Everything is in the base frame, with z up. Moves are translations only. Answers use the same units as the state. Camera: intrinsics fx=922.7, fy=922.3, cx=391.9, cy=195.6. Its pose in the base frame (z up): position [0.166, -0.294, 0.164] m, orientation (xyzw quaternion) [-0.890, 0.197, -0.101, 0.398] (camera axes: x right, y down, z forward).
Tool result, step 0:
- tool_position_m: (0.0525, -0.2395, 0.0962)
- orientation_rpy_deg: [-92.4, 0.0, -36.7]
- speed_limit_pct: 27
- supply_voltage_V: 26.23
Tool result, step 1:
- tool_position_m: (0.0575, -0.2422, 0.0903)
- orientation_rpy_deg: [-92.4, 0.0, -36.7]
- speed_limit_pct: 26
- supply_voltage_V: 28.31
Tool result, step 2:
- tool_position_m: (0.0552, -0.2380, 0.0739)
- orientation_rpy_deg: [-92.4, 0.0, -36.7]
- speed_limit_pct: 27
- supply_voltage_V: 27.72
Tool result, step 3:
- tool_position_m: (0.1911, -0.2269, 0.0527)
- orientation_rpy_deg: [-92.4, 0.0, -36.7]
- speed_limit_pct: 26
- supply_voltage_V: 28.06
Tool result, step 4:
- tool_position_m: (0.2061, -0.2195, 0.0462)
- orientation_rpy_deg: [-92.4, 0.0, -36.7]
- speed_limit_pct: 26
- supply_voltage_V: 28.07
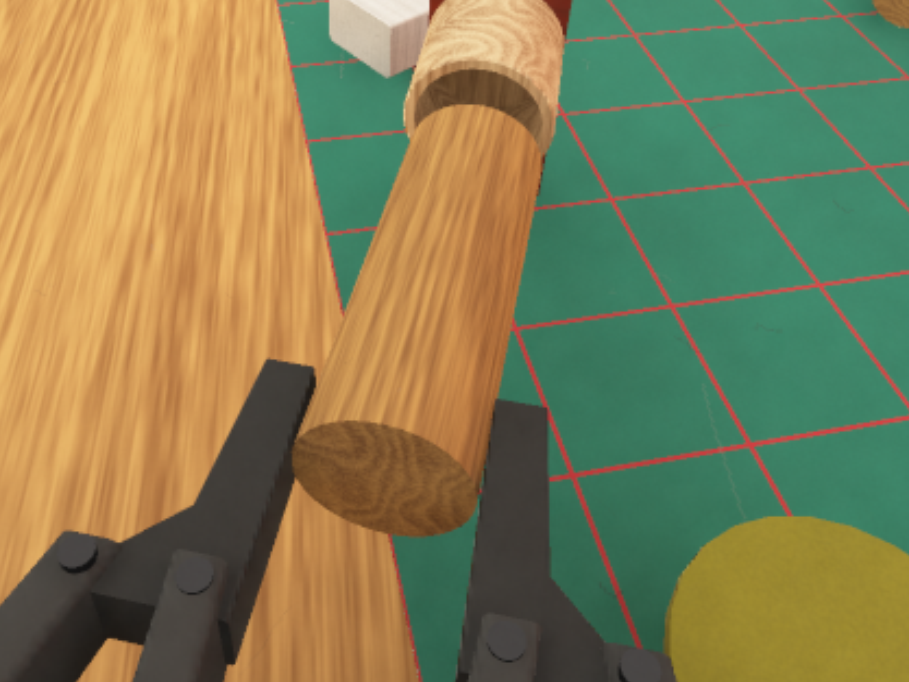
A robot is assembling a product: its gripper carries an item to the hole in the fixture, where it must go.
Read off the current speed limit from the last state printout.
26%
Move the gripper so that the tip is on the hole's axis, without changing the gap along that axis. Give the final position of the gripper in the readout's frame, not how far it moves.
(0.2054, -0.2190, 0.0462)
